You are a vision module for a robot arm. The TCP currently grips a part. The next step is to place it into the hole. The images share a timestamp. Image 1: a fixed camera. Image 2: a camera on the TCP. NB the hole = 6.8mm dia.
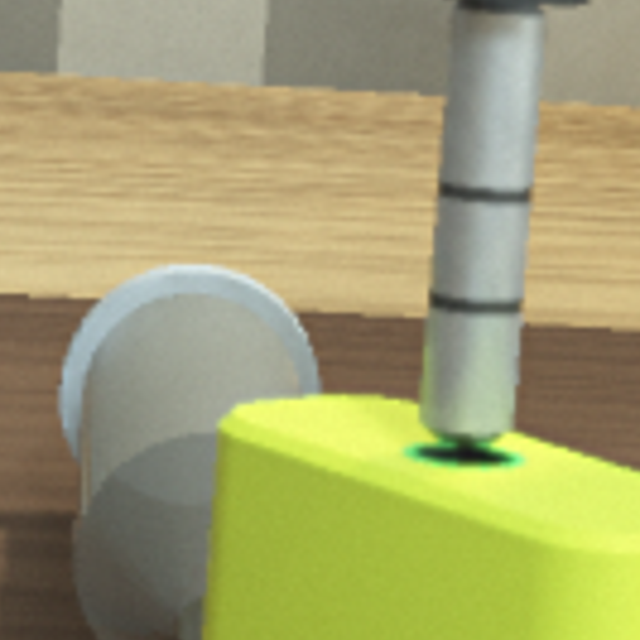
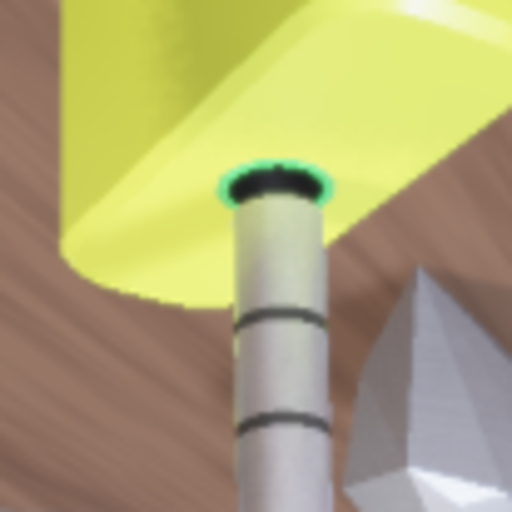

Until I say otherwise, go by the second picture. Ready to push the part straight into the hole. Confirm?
Yes. It's lined up and straight, so push it straight in.
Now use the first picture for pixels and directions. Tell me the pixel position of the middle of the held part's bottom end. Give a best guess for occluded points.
(464, 438)
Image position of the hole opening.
(464, 456)
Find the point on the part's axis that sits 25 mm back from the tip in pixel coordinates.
(494, 70)
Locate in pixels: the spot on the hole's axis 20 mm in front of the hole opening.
(488, 163)
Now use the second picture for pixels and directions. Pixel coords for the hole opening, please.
(275, 189)
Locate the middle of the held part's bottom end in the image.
(277, 206)
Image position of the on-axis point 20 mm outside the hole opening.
(282, 459)
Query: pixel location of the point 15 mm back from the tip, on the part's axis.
(282, 408)
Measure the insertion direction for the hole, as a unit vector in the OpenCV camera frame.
[-0.02, -0.97, 0.22]
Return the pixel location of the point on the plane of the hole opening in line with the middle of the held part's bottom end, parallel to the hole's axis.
(277, 189)
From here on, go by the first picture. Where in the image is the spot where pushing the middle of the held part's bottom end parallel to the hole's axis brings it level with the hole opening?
(462, 456)
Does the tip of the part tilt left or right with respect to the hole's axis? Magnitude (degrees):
0 degrees
